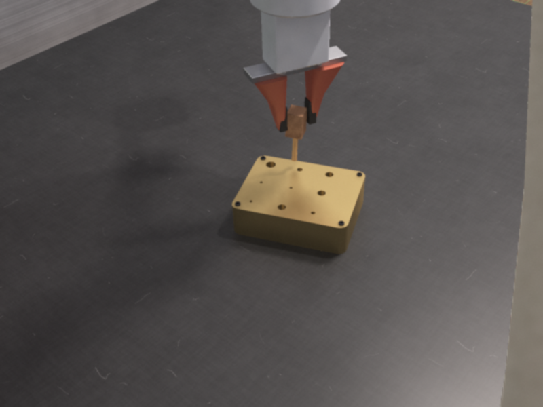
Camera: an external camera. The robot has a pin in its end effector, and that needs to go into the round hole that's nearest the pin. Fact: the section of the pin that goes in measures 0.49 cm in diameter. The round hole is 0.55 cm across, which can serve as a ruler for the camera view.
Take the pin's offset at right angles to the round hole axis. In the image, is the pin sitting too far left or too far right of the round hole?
Left

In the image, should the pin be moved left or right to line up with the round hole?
Right

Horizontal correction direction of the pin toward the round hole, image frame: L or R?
R

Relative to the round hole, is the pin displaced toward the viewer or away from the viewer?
Away from the viewer

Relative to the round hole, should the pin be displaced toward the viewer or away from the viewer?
Toward the viewer

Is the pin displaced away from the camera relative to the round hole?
Yes

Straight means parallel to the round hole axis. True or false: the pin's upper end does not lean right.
false
